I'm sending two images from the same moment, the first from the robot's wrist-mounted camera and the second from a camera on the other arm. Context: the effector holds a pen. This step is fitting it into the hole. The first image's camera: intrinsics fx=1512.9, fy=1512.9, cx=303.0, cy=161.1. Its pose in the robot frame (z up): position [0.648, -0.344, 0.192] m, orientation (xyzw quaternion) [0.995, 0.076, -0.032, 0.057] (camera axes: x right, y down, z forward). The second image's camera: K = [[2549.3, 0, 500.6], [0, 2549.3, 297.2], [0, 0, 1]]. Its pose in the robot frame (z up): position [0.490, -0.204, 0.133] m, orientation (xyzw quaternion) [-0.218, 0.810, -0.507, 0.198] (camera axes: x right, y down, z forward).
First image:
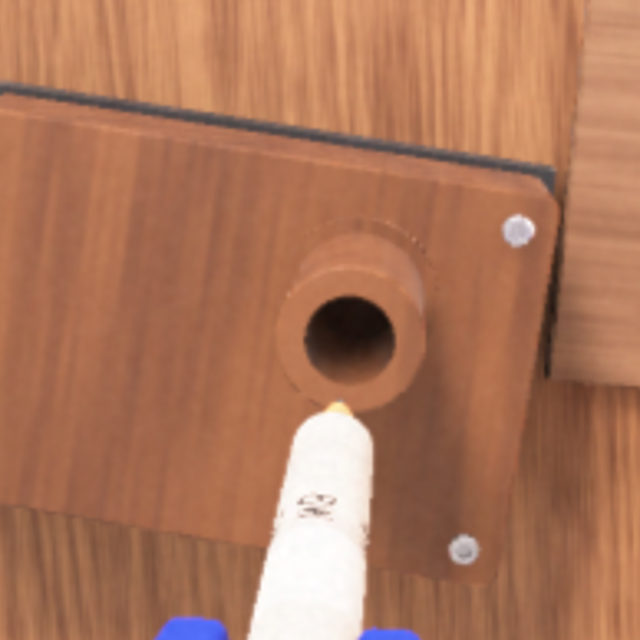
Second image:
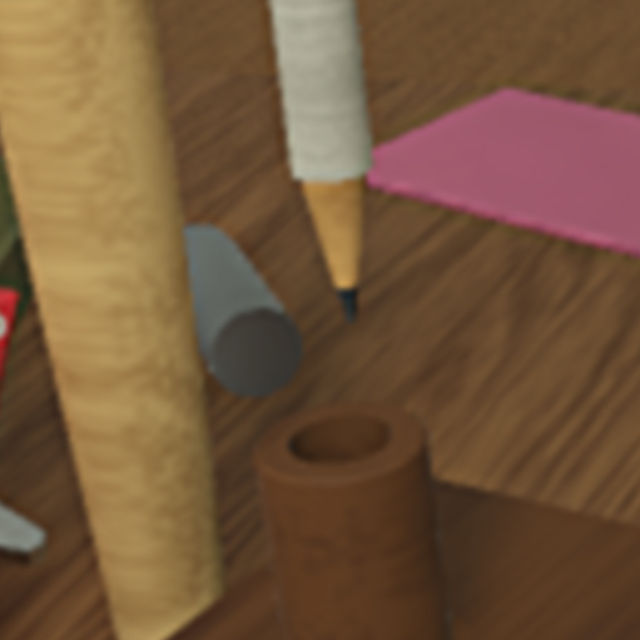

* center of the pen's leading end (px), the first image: [340, 402]
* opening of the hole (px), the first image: [349, 340]
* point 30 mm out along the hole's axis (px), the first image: [337, 406]
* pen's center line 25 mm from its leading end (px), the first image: [328, 478]
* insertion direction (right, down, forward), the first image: [0.07, -0.11, 0.99]
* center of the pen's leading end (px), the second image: [351, 320]
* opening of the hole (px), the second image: [340, 439]
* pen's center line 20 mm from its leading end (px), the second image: [329, 140]
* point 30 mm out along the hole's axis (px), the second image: [303, 175]
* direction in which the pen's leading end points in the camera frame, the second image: [0.09, 0.92, 0.38]
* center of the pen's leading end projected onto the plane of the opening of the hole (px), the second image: [364, 420]
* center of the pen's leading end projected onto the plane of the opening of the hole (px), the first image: [344, 376]
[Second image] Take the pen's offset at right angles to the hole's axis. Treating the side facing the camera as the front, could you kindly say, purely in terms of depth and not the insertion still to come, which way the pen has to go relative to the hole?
Toward the front
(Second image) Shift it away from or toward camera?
Toward
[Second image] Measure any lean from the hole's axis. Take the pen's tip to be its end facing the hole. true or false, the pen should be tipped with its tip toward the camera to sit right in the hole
false
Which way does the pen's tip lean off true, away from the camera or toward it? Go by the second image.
Toward
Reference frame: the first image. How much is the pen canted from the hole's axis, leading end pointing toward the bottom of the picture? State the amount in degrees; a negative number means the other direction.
-2
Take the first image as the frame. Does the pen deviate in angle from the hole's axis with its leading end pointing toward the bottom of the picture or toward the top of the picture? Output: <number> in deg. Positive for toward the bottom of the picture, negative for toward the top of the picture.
-2
